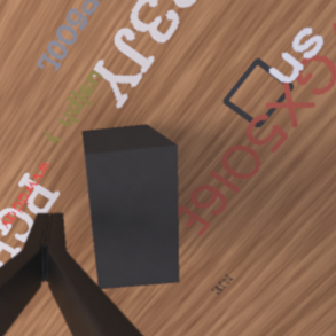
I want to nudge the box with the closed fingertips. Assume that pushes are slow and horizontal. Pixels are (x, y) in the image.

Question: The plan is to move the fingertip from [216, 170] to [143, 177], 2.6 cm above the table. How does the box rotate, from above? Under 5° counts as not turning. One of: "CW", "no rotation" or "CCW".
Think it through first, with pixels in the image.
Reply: In the image, it goes mostly left.
The center of mass is at [125, 198].
The push's line passes above the center of mass.
Pushing left, above the center of mass, turns it counterclockwise.
Answer: CCW
